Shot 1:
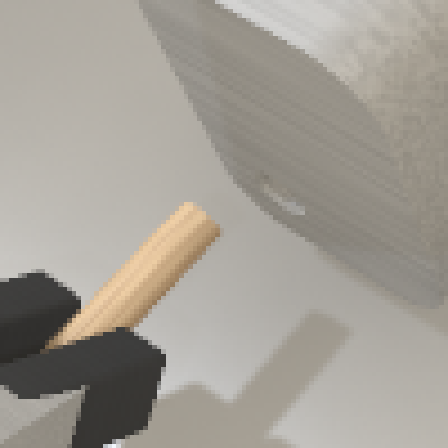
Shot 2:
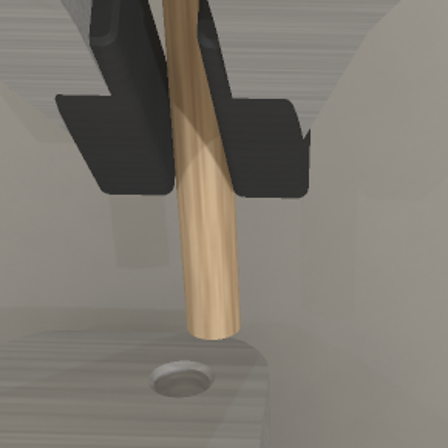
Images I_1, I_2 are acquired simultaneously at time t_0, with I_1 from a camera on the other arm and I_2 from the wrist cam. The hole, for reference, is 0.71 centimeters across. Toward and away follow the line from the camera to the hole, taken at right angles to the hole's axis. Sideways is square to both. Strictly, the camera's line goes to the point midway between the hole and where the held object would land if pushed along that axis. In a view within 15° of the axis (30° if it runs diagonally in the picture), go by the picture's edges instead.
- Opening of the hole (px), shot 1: [280, 194]
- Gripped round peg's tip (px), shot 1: [202, 218]
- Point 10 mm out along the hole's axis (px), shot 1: [230, 248]
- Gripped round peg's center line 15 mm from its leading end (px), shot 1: [122, 303]
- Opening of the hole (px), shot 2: [181, 378]
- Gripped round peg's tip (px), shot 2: [213, 326]
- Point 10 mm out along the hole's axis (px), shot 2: [175, 309]
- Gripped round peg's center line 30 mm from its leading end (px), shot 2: [199, 75]
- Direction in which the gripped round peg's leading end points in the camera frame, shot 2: [-0.01, 0.83, 0.56]
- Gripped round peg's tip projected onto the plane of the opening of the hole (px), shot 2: [217, 389]
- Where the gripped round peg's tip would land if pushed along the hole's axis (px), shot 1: [248, 169]
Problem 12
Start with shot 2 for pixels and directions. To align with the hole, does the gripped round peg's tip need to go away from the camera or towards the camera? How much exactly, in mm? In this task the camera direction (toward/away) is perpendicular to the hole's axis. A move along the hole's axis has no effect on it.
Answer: Away, 3.0 mm
